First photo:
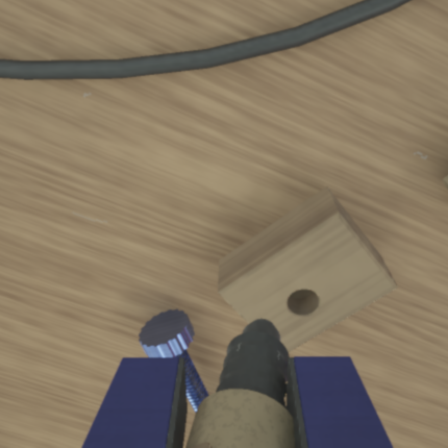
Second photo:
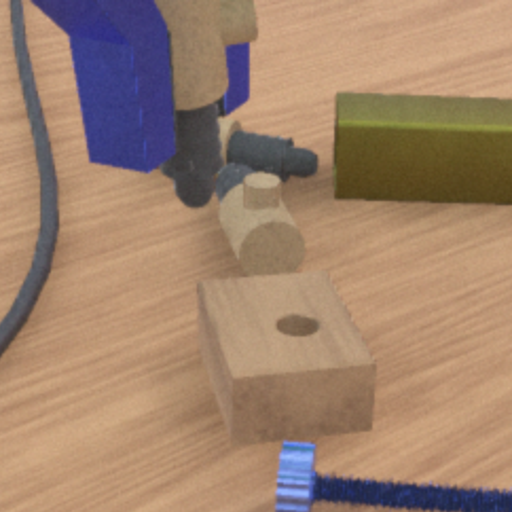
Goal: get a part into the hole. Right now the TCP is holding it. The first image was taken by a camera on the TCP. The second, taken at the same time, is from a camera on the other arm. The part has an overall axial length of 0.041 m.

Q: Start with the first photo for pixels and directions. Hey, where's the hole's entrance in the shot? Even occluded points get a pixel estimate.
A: [303, 303]

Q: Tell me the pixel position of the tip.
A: [262, 329]

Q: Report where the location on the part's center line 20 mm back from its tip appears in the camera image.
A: [246, 421]

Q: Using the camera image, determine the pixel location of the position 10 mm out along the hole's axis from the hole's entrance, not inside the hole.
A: [309, 330]

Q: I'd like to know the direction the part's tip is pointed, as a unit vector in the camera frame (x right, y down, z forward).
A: [0.17, -0.41, 0.89]

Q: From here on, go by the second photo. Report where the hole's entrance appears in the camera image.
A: [297, 324]

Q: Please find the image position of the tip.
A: [196, 200]

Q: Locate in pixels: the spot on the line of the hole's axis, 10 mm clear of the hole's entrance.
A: [299, 275]

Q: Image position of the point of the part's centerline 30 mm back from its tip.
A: [175, 32]

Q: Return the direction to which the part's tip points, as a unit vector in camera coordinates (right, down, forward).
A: [0.02, 0.69, 0.73]

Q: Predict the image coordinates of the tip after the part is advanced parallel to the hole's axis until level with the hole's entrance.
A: [198, 334]

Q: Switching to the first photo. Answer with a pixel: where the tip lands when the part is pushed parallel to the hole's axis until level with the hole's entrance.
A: [256, 252]

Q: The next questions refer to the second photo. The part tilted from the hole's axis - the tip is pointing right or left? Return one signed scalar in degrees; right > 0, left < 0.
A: 4.6

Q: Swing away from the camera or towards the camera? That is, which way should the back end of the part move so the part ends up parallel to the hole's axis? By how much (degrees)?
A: away, 8.9°

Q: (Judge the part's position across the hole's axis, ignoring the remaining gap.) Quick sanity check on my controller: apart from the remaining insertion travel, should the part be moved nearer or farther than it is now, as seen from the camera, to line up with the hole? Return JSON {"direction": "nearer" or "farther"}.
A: {"direction": "farther"}
